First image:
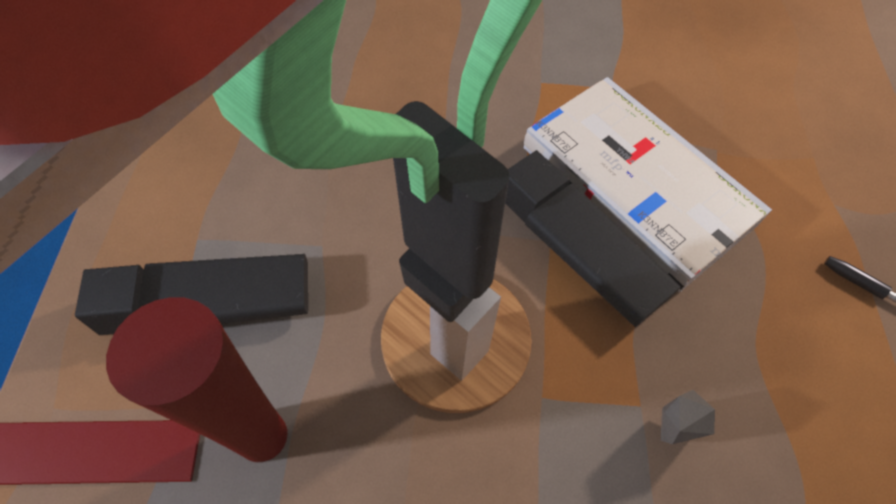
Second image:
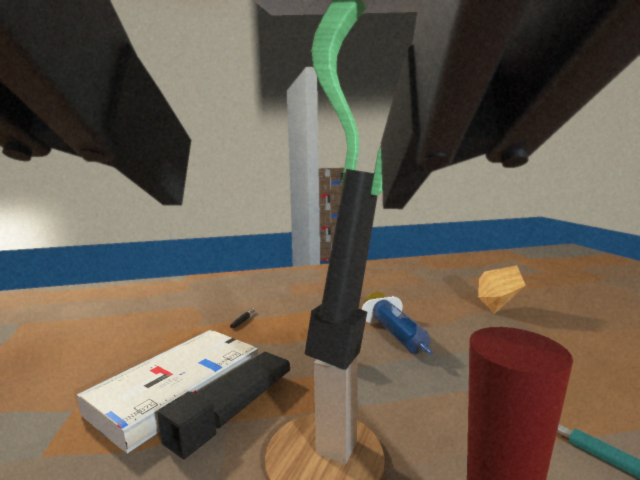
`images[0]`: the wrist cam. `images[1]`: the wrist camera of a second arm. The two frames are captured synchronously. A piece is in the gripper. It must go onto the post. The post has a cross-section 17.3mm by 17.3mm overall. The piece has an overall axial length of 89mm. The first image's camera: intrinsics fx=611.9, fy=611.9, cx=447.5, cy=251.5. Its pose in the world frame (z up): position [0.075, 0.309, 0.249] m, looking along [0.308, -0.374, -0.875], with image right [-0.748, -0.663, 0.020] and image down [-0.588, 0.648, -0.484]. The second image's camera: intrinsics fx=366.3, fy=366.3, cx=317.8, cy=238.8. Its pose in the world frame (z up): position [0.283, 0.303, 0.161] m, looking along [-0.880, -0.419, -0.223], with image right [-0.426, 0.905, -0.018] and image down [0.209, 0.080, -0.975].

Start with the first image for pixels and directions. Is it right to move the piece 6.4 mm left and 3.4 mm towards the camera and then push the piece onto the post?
Not yet. That move goes the wrong way. Tilt the piece's top 10° away from the camera, pivoting on its lower end. Shift the piece 6.4 mm right and 3.4 mm towards the camera. Then slide it straight on.
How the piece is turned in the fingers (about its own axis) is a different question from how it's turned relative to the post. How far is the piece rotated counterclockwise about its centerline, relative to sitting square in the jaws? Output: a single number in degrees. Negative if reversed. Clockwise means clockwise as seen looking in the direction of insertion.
0
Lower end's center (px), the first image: [448, 279]
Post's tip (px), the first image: [465, 298]
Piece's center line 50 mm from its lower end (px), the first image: [448, 223]
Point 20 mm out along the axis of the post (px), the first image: [468, 271]
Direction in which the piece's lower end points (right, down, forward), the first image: [0.00, 0.33, 0.94]
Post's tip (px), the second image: [336, 357]
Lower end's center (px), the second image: [332, 353]
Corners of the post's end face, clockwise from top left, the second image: [327, 346], [357, 353], [345, 370], [313, 362]
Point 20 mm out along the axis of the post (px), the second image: [335, 322]
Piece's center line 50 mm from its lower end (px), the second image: [349, 255]
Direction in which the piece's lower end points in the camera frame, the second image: [-0.15, 0.97, 0.19]
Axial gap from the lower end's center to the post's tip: 6.8 mm
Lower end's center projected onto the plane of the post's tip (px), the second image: [332, 365]
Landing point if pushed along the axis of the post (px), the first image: [447, 288]
